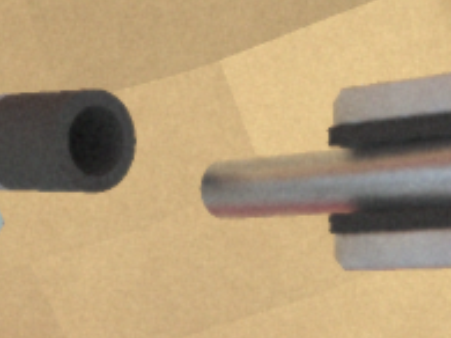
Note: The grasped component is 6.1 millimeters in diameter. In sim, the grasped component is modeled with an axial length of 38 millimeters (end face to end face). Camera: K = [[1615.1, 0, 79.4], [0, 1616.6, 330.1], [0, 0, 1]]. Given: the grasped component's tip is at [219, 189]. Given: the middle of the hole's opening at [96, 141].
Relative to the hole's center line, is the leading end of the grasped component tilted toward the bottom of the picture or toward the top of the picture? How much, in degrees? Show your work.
Leading end at [219, 189]
30 mm back along its center line: [432, 174]
If it were straight, that would be at [447, 194]
The difference has a component of 19.8 px toward the top of the picture
At about 11.3 px/mm, that's 19.8 / 11.3 = 1.8 mm
Its back end leans asin(1.8 / 30) = 3° that way, so its leading end points toward the bottom of the picture
Final answer: Down, 3°

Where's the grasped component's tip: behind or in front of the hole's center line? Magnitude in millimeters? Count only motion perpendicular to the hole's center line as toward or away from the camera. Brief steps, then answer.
Leading end at [219, 189], hole at [96, 141]
Gap along the axis ≈ 10.8 mm
Pushed straight in, it lands at [152, 188]
Its miss has a component of 56.4 px away from the viewer
Scale that way ≈ 7.19 px/mm
Offset = 56.4 / 7.19 = 7.8 mm
Final answer: Behind, 7.8 mm

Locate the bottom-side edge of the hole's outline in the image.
[96, 176]

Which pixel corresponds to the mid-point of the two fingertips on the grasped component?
[352, 181]

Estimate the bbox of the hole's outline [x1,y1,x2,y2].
[68, 105, 123, 176]

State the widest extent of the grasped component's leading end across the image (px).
46 px

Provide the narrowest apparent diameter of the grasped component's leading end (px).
36 px

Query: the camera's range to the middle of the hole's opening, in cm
17.2 cm

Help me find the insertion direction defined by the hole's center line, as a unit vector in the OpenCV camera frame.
[-0.61, -0.08, 0.79]

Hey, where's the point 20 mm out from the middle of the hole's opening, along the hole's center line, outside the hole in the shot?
[225, 138]
